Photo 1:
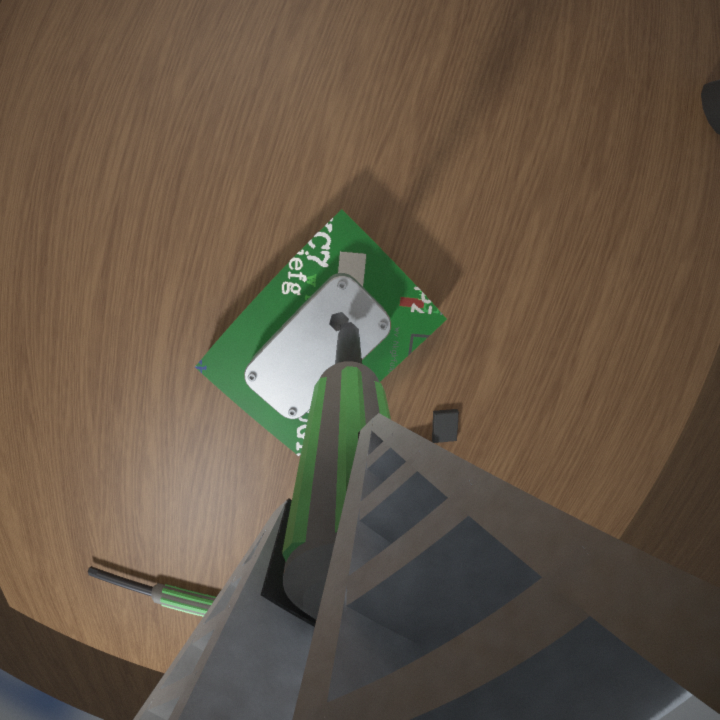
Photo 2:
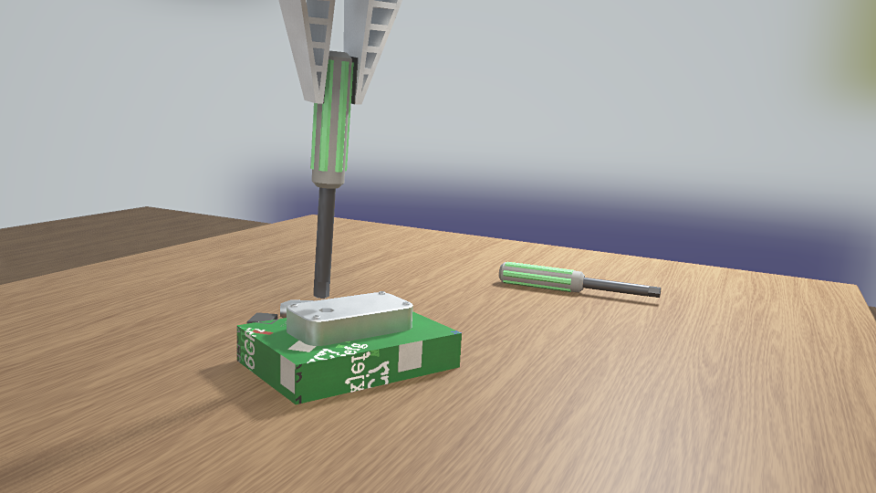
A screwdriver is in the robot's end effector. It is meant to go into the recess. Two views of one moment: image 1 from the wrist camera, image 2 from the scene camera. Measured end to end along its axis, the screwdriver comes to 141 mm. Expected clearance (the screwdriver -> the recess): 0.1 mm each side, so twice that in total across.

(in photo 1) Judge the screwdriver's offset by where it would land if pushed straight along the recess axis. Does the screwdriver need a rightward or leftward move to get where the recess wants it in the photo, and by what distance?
Leftward, 4 mm
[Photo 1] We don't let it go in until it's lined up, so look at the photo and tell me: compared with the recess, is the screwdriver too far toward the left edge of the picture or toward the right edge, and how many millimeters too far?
Toward the right edge, 4 mm
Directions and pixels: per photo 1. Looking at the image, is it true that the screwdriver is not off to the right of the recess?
No
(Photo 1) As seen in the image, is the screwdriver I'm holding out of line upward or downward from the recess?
downward
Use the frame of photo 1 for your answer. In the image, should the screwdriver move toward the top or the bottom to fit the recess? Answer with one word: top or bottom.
top
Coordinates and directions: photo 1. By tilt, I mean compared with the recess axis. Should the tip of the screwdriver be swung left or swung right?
It should be swung left.
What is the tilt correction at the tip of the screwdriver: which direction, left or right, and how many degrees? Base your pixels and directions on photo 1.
Left, 2°
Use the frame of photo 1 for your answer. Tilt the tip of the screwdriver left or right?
Left
